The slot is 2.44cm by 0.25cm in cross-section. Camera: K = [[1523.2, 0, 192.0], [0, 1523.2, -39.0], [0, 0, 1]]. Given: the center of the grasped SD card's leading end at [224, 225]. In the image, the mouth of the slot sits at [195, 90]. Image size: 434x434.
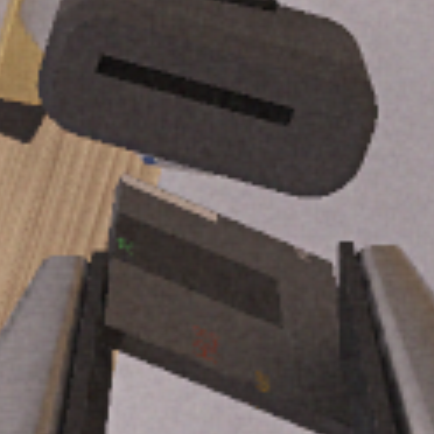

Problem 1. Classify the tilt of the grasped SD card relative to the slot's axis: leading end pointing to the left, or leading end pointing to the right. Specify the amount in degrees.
0 deg
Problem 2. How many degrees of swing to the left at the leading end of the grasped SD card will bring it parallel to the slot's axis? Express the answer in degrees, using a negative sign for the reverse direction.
0
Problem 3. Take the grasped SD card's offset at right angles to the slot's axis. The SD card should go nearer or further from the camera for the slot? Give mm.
Nearer, 5.0 mm.
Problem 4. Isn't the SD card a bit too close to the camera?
No
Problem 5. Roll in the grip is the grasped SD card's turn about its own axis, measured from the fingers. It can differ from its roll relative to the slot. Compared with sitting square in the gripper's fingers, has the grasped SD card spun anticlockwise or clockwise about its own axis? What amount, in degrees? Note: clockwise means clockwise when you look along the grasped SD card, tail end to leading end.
27 deg clockwise
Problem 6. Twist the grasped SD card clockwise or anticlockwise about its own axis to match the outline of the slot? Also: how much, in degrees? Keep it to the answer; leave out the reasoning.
8 deg anticlockwise
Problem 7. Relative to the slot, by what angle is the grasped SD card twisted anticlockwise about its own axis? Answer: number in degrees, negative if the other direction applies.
-8
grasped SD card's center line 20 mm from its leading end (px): [227, 317]
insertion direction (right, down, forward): [0.00, -0.25, 0.97]
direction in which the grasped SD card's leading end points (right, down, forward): [0.00, -0.25, 0.97]
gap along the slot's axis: 27.8 mm
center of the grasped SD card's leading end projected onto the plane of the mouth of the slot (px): [220, 128]
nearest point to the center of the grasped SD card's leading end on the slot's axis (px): [194, 181]
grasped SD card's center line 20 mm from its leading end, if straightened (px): [227, 317]
